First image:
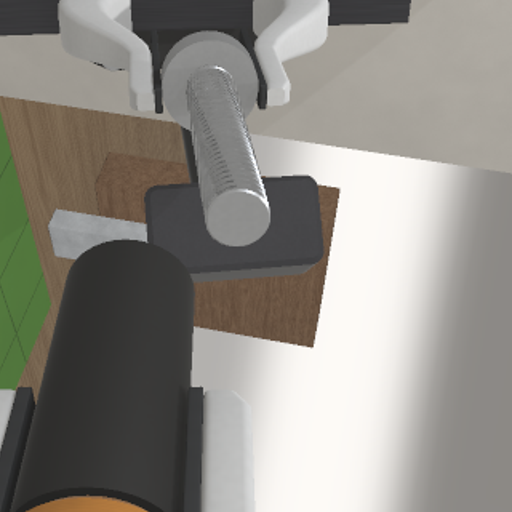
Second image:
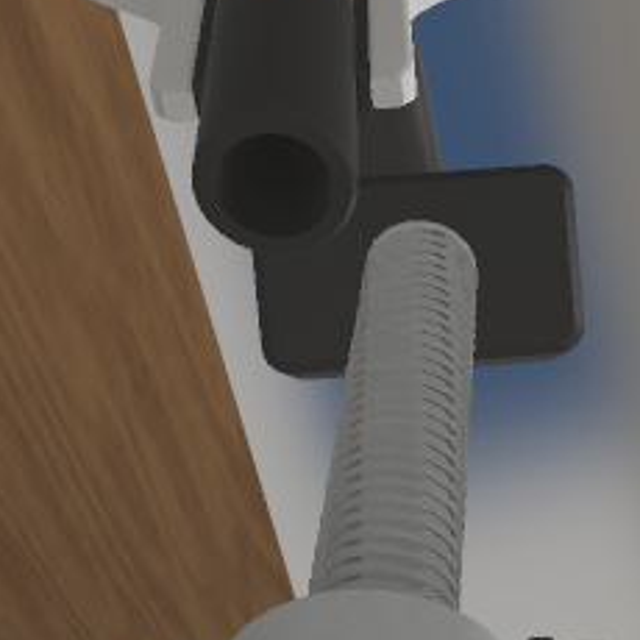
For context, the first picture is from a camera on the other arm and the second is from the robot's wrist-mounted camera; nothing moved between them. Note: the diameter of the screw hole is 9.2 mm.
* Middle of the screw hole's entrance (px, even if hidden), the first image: (130, 290)
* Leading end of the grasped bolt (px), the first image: (238, 219)
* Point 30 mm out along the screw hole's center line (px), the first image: (150, 147)
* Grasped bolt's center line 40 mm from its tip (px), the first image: (211, 93)
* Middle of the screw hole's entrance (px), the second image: (275, 186)
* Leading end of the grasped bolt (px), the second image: (421, 268)
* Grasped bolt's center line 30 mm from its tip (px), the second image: (390, 547)
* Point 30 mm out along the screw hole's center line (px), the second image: (259, 428)
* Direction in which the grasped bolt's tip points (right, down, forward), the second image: [-0.01, -0.64, 0.77]
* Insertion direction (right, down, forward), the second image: [-0.11, -0.68, 0.72]
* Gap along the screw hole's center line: 16.2 mm
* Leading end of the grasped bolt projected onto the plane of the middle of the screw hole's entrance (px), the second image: (413, 153)
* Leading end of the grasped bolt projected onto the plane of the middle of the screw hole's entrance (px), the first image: (240, 306)
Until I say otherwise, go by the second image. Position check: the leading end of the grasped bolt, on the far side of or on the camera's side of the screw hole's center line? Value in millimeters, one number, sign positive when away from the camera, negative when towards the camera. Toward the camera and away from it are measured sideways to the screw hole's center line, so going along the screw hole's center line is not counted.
-3.3
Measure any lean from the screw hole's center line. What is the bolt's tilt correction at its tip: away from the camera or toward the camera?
The tip needs 3° toward the camera.
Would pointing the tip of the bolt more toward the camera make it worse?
No
